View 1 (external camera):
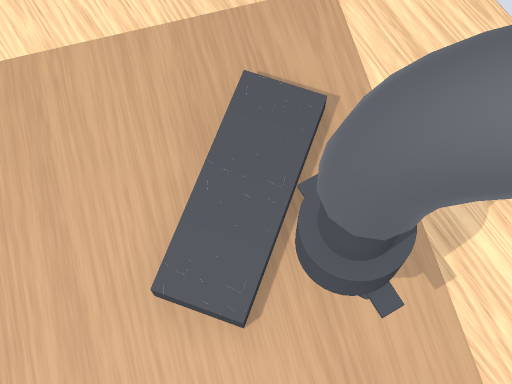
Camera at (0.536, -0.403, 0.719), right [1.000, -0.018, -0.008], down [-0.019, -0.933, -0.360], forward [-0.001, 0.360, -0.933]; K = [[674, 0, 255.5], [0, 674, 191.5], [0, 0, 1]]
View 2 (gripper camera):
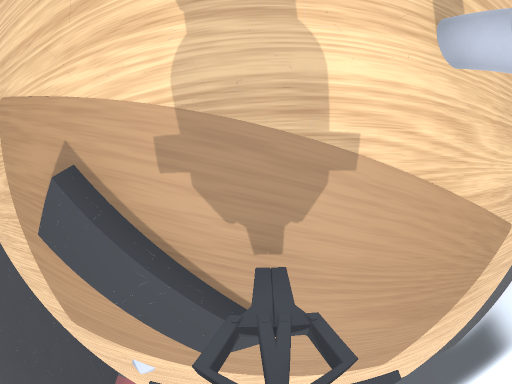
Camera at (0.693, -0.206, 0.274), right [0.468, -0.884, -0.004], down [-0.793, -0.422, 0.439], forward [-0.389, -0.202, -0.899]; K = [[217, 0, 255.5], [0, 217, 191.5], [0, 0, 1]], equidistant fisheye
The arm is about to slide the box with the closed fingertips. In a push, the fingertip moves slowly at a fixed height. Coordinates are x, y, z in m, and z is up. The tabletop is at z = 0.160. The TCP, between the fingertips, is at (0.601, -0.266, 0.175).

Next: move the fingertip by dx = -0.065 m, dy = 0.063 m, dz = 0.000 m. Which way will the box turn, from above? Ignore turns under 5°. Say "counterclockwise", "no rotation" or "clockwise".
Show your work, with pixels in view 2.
The push goes from (270, 273) to (161, 291).
In view 2, it goes mostly left.
The center of mass is at (147, 290).
The push's line passes through the center of mass.
Pushing left, through the center of mass, slides it with almost no turn.
Answer: no rotation
